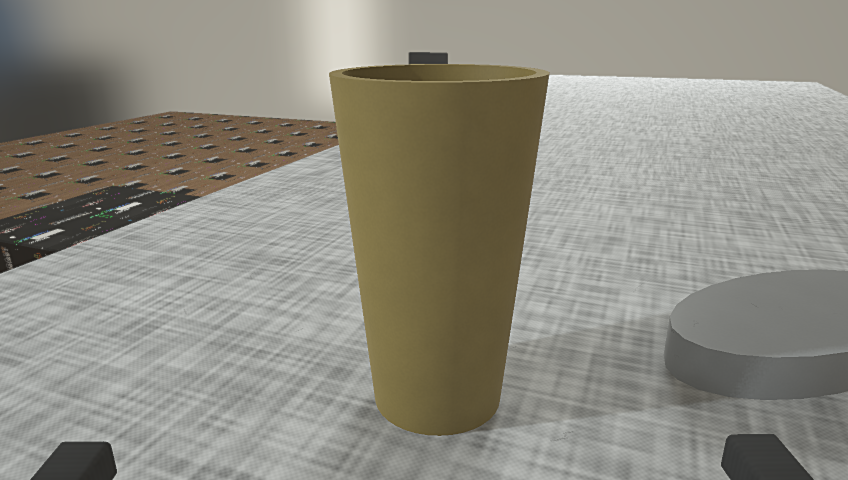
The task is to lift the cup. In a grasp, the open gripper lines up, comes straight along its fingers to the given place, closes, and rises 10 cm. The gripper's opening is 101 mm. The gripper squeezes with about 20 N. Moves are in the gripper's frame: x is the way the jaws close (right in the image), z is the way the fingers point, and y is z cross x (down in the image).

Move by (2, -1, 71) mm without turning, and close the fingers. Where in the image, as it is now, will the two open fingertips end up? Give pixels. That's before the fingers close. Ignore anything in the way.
(243, 276) and (606, 273)

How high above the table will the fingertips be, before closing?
54 mm

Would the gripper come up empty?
Yes

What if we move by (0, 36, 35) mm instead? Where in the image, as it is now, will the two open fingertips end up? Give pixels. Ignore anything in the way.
(211, 476) and (628, 471)
